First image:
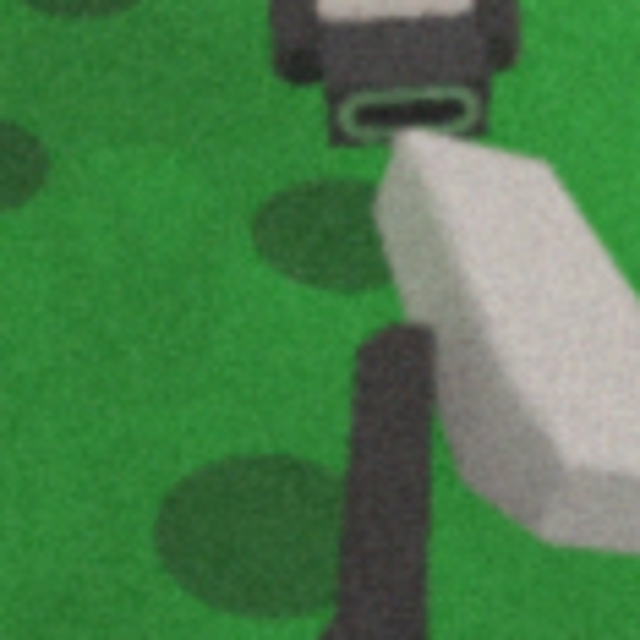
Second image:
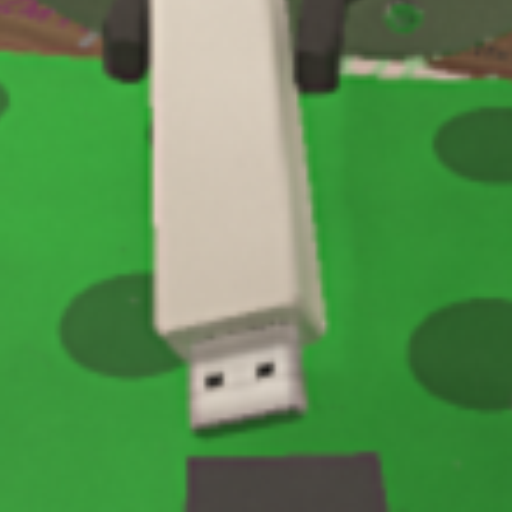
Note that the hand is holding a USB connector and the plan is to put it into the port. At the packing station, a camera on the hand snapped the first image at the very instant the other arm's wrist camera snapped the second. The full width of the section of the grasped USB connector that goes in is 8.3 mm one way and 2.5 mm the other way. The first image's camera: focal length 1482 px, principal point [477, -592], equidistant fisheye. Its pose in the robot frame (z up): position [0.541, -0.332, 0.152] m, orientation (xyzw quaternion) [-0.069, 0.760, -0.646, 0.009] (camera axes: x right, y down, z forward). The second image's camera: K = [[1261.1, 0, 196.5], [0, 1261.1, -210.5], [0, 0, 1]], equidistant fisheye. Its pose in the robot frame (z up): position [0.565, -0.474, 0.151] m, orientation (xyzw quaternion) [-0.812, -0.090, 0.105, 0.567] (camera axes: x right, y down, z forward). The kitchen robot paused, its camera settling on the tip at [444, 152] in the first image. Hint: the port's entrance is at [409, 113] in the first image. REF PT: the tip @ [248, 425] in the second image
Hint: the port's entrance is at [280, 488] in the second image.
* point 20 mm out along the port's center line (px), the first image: [444, 310]
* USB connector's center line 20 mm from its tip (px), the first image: [500, 270]
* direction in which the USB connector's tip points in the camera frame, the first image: [-0.18, 0.12, 0.98]
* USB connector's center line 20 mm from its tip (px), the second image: [232, 191]
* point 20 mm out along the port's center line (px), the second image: [266, 305]
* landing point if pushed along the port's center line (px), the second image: [251, 481]
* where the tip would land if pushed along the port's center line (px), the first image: [434, 104]
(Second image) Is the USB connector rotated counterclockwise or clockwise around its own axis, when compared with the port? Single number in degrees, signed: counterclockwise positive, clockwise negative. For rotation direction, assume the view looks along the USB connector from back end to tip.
-22
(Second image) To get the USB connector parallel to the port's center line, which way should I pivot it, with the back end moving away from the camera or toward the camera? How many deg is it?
22 degrees away
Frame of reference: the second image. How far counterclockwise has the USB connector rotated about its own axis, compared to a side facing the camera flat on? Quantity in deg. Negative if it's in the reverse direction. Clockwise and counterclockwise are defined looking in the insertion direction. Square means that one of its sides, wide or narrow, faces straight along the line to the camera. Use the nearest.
-18
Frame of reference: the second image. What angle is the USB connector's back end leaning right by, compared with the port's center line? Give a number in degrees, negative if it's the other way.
-1
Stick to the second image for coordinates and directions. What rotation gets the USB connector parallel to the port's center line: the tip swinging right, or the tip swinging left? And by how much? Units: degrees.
1 degree left
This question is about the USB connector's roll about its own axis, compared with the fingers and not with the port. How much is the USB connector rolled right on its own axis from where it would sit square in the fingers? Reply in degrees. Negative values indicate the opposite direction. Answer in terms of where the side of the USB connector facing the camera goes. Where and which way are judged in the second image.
-19
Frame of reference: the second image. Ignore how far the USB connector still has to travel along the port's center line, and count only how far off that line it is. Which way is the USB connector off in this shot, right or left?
It's off to the left.
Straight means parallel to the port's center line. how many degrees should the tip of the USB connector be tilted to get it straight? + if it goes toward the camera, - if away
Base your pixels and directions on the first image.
+21°
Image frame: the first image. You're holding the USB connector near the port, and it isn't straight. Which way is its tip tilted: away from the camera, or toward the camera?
away
